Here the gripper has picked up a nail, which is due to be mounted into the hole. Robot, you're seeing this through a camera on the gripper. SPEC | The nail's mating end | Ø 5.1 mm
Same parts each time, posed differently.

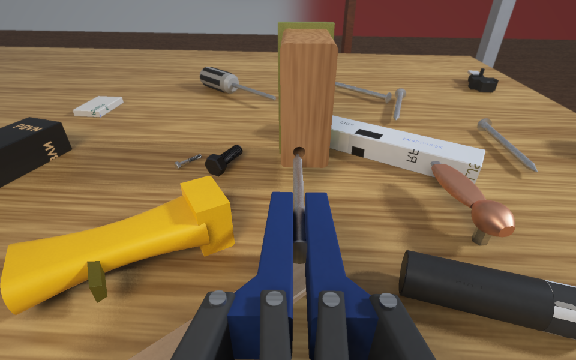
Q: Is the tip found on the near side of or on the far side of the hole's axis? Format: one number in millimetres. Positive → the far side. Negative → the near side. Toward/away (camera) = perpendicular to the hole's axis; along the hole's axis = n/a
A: 1

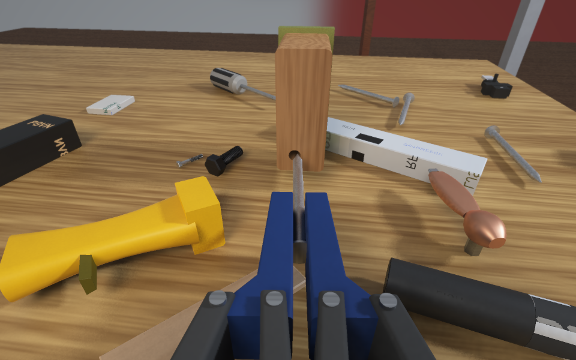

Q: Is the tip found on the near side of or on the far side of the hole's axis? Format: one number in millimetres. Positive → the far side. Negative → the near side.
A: -2
